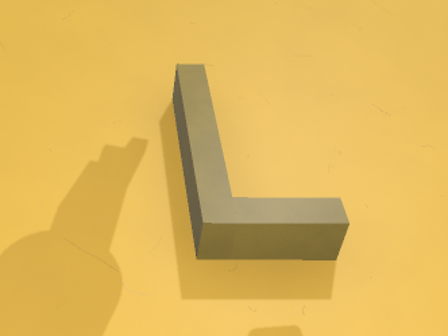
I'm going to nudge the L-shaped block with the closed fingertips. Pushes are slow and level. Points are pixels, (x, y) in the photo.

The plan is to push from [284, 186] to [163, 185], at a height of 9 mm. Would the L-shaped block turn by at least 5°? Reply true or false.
true
